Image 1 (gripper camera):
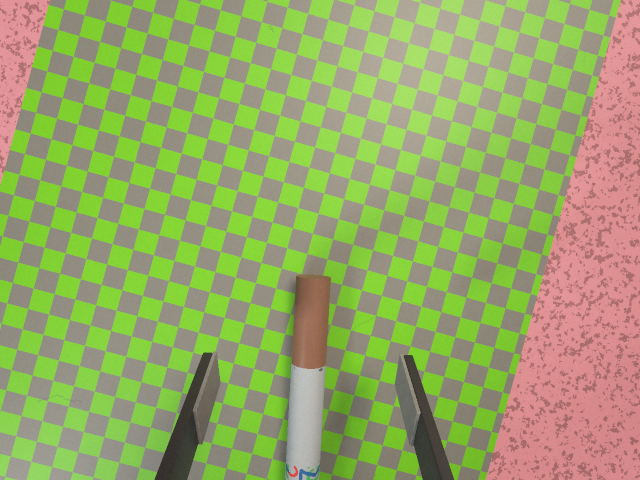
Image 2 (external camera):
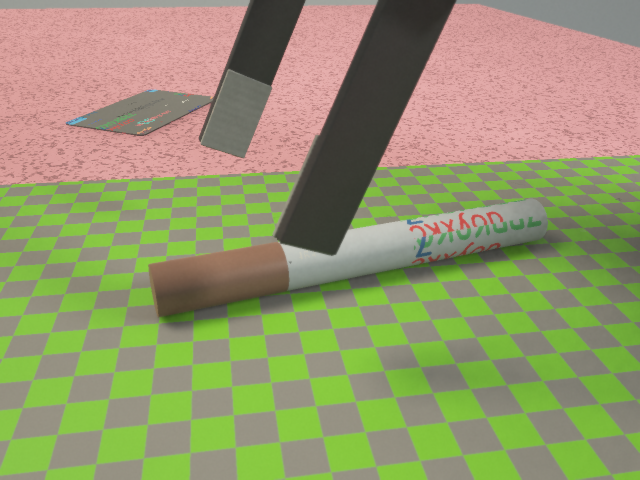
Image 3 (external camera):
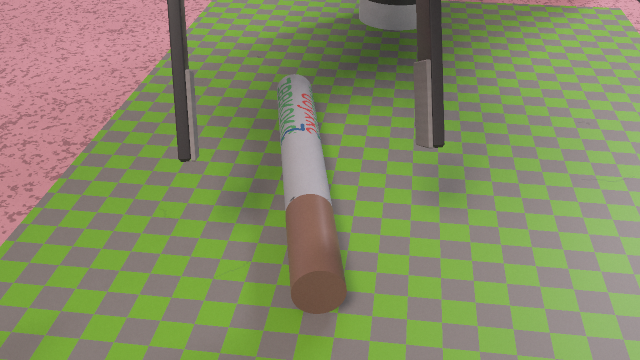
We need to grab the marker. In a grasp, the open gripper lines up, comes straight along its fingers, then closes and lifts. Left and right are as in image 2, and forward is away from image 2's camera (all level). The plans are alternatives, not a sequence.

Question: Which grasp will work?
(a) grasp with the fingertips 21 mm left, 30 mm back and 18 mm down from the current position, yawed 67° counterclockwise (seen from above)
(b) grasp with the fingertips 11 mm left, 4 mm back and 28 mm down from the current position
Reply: (b)
